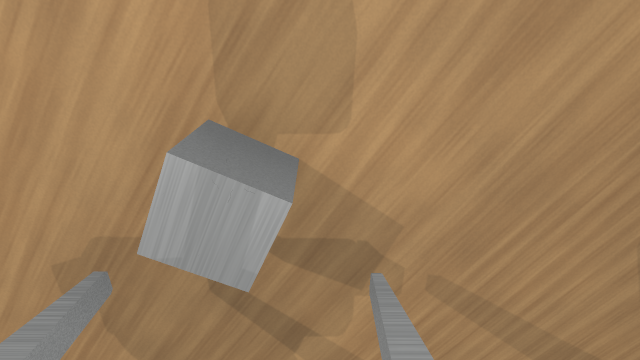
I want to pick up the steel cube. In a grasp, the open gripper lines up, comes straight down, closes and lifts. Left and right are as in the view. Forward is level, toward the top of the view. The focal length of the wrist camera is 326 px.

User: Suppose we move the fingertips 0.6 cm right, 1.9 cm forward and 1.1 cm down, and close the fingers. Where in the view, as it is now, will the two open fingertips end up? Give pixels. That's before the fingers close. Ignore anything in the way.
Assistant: (131, 207) and (387, 209)

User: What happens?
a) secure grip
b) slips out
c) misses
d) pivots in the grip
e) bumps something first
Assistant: a
